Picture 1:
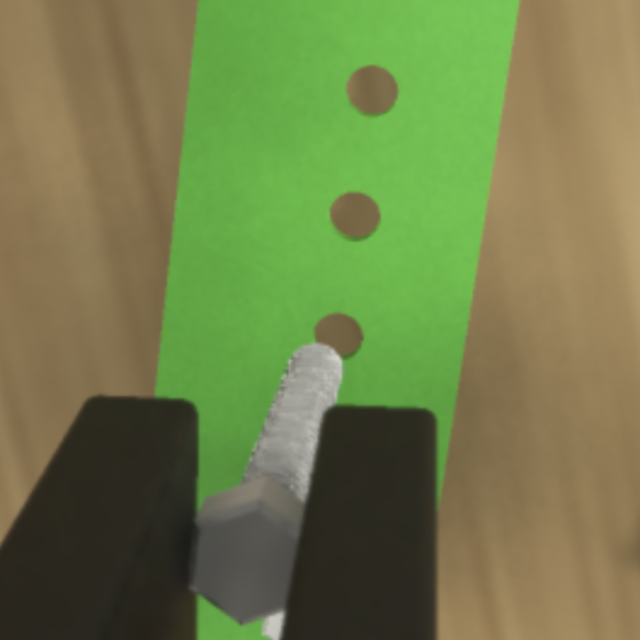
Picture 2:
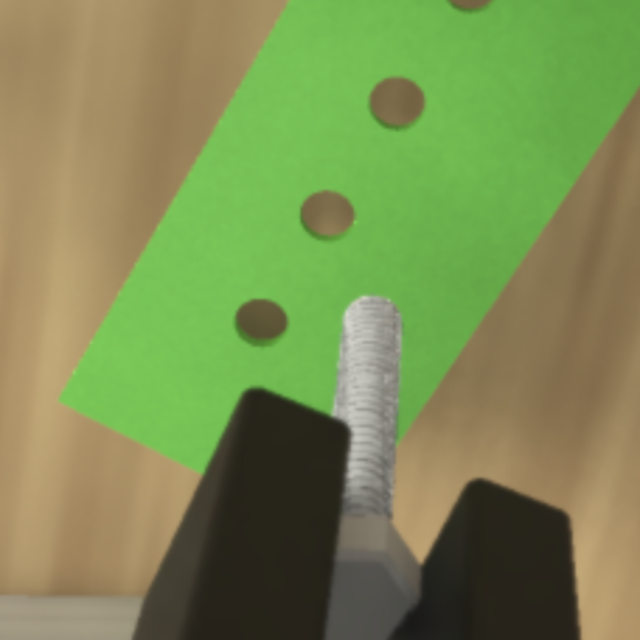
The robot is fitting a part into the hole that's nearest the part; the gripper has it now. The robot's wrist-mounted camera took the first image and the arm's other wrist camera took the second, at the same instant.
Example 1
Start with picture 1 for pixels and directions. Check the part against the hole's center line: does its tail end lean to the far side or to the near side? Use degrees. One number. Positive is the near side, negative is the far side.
+1
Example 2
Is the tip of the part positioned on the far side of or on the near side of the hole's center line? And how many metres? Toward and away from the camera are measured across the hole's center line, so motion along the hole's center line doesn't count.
Near side, 0.0004 m
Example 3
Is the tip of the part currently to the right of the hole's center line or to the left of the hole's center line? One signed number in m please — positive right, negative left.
-0.0005
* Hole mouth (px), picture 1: (354, 216)
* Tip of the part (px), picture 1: (315, 368)
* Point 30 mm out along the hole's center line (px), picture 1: (334, 313)
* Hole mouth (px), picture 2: (397, 103)
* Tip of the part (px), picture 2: (373, 319)
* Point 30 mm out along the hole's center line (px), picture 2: (380, 232)
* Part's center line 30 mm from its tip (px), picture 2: (351, 586)
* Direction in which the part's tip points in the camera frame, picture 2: [-0.02, -0.44, 0.90]
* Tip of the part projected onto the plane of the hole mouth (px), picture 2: (399, 110)
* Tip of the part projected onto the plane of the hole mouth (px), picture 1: (350, 211)
